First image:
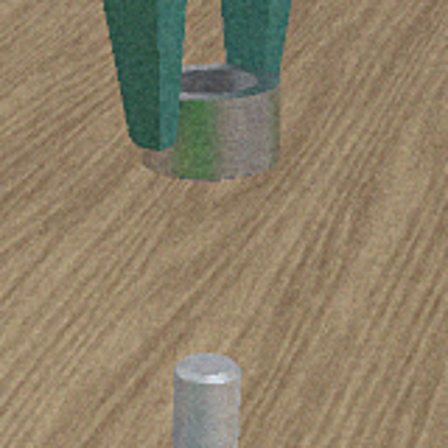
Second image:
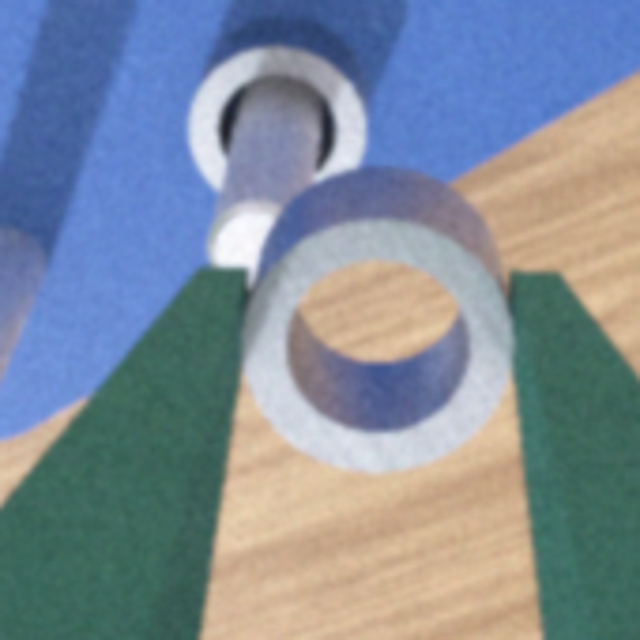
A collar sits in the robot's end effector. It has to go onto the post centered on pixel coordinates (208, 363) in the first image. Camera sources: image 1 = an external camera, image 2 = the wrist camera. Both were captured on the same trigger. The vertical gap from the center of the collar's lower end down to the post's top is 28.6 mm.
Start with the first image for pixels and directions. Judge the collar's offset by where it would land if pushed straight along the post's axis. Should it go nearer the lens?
Yes
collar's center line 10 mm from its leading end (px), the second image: (378, 331)
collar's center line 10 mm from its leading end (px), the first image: (210, 100)
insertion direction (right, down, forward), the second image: [-0.01, -0.25, 0.97]
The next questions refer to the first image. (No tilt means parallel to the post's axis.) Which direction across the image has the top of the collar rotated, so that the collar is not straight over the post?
Left
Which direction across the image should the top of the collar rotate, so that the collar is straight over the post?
Right
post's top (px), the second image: (256, 251)
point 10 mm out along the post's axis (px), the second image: (248, 294)
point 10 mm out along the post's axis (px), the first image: (210, 306)
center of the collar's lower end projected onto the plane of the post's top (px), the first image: (204, 322)
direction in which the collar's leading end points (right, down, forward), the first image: [0.08, 0.93, 0.35]
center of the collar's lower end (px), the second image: (379, 282)
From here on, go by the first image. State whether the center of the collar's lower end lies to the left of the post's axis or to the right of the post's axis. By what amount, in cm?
left, 0.09 cm
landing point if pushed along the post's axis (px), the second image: (381, 160)
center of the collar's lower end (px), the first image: (210, 160)
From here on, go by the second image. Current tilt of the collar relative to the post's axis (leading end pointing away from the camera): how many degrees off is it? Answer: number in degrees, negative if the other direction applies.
3
